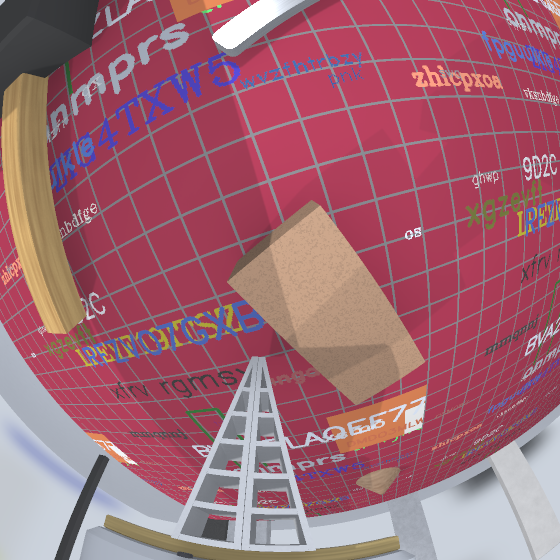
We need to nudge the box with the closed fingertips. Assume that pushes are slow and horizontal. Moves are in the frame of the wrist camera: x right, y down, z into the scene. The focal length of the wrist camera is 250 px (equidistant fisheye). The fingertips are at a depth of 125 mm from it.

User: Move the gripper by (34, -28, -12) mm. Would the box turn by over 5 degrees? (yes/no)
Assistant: no
